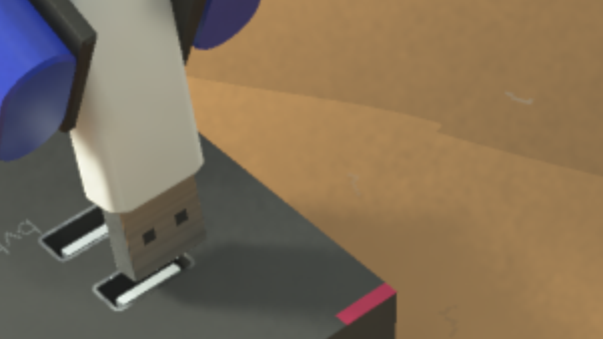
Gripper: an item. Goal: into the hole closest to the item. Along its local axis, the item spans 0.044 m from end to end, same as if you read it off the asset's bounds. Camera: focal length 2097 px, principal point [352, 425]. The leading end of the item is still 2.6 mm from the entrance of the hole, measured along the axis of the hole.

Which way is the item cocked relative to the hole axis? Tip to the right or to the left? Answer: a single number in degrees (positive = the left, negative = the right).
-6
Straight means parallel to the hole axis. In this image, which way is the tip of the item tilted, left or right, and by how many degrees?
Right, 6 degrees
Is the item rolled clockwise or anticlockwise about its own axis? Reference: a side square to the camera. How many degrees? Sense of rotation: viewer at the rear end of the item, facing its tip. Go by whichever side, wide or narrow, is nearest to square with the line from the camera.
30 deg anticlockwise
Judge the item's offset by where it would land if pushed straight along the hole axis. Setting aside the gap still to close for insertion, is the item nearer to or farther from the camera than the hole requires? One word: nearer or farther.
farther
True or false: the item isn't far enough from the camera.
False
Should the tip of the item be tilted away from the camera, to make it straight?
Yes
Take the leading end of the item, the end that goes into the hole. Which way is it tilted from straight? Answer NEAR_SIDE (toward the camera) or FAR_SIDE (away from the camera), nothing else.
NEAR_SIDE
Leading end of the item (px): [162, 254]
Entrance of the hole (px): [144, 276]
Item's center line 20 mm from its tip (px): [133, 128]
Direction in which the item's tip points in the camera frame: [0.12, 0.73, 0.67]
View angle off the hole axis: 44 deg
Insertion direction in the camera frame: [-0.01, 0.64, 0.77]
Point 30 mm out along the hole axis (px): [126, 104]
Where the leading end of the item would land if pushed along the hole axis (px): [164, 268]
